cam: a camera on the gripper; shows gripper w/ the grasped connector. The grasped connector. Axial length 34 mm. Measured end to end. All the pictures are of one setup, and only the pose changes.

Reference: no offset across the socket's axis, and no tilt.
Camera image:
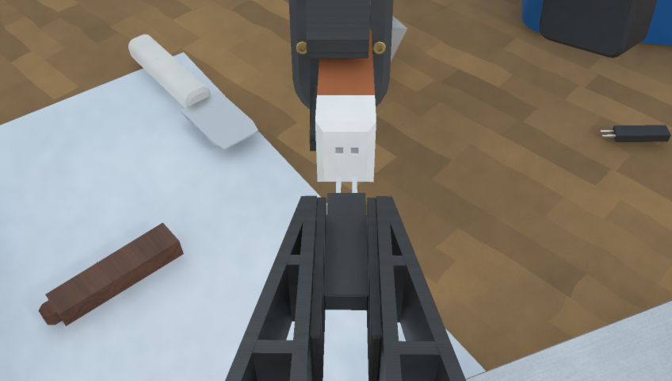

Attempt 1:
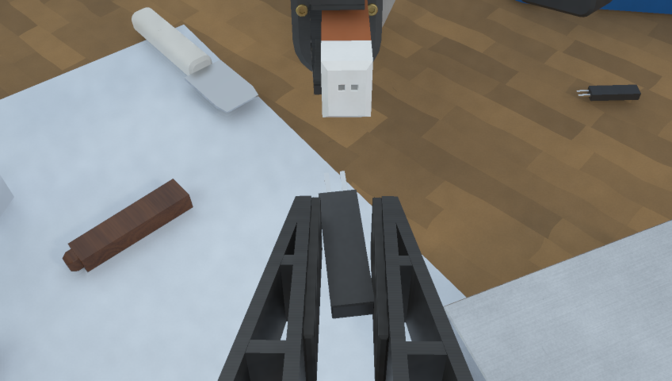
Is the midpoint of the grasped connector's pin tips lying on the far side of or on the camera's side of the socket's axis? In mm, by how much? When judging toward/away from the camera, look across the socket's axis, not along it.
5.2 mm to the camera's side
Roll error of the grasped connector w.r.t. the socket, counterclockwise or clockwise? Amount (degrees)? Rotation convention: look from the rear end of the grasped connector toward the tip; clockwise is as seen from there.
2 degrees counterclockwise
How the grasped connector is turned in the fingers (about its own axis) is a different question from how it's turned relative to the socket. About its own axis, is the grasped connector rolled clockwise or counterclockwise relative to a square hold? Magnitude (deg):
1 degree counterclockwise
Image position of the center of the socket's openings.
(347, 88)
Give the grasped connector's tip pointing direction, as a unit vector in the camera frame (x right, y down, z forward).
[-0.10, -0.76, 0.64]

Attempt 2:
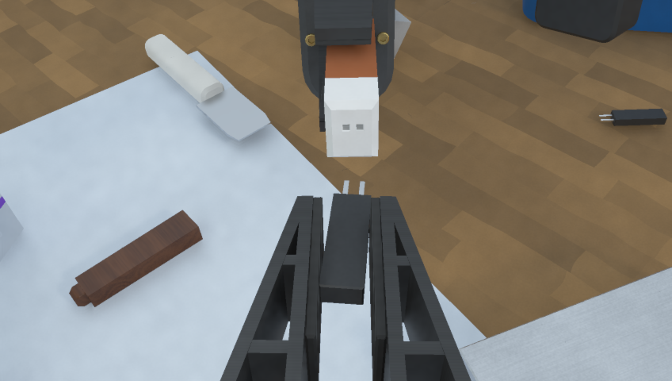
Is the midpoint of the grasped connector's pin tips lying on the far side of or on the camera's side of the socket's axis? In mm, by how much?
4.1 mm to the camera's side
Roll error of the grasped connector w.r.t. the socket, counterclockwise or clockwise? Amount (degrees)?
2 degrees clockwise
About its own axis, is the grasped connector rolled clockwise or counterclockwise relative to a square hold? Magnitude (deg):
0 degrees
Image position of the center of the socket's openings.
(352, 127)
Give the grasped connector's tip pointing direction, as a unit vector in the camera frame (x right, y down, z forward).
[0.09, -0.60, 0.79]

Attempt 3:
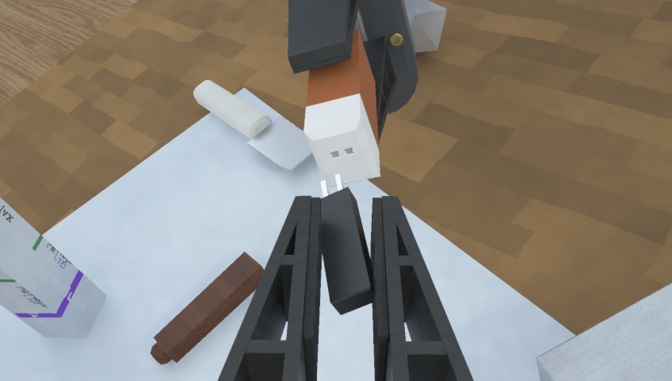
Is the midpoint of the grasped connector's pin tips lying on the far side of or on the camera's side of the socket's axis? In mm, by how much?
2.7 mm to the camera's side
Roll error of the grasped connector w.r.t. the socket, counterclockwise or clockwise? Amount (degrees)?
8 degrees counterclockwise
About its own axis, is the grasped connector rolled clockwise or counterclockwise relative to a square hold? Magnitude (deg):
24 degrees counterclockwise
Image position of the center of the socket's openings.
(341, 153)
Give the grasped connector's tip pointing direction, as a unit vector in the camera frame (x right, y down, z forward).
[-0.14, -0.67, 0.73]

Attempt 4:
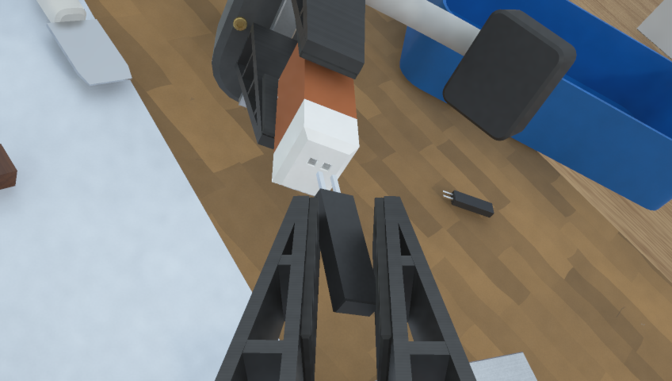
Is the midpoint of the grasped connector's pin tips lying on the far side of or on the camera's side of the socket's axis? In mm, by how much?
2.5 mm to the camera's side
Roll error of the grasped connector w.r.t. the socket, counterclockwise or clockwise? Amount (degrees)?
1 degree clockwise
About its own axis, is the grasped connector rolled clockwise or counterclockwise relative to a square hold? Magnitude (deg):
29 degrees clockwise
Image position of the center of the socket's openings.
(319, 164)
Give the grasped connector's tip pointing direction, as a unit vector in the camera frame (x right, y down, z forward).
[-0.18, -0.74, 0.65]

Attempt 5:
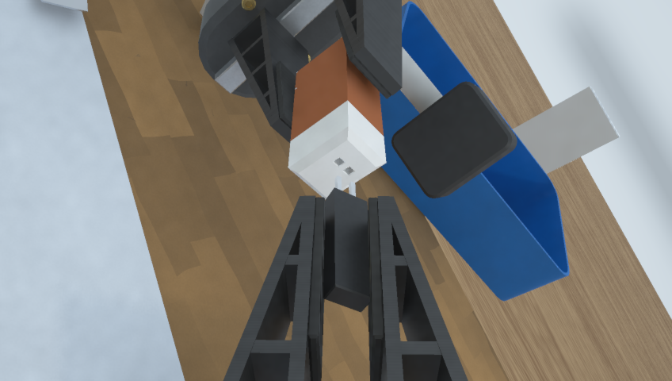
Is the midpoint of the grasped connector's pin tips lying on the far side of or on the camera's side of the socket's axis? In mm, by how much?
1.4 mm to the camera's side
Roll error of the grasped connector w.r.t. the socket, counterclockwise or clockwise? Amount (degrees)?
20 degrees counterclockwise
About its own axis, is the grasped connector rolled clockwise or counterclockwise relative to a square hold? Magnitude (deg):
30 degrees clockwise
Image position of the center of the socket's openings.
(344, 166)
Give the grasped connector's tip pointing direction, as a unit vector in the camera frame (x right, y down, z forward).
[-0.01, -0.64, 0.77]

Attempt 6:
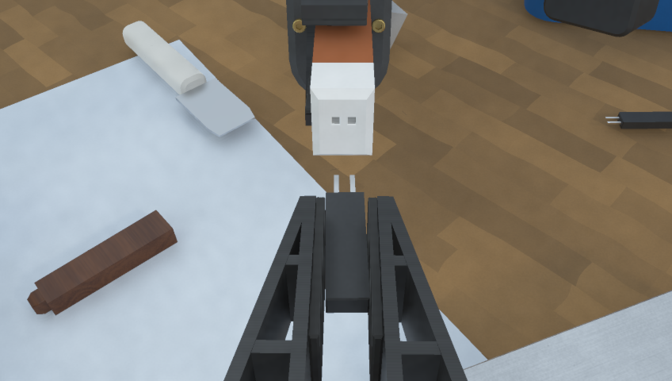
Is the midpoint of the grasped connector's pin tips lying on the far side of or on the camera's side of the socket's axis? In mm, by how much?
9.3 mm to the far side
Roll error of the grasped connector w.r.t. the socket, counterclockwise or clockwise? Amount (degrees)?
0 degrees
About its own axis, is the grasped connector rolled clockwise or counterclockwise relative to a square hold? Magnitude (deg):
0 degrees
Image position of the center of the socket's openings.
(343, 121)
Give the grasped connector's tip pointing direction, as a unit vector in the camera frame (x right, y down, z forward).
[-0.01, -0.71, 0.71]

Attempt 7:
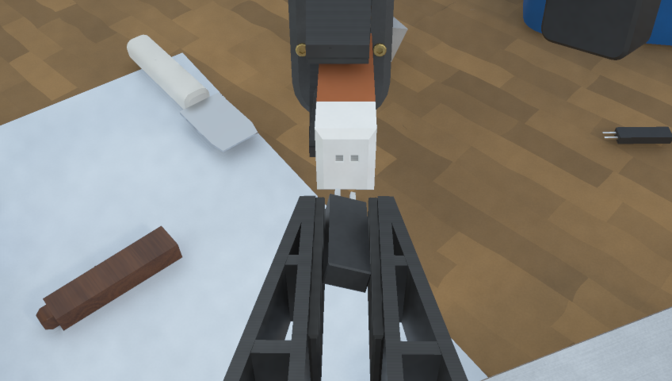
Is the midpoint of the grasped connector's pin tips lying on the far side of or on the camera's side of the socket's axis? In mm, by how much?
4.0 mm to the far side
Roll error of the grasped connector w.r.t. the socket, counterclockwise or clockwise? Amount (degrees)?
15 degrees clockwise
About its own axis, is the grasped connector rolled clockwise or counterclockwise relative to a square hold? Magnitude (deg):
15 degrees clockwise
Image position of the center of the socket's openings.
(346, 158)
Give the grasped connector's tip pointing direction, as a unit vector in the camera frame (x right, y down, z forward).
[0.00, -0.44, 0.90]
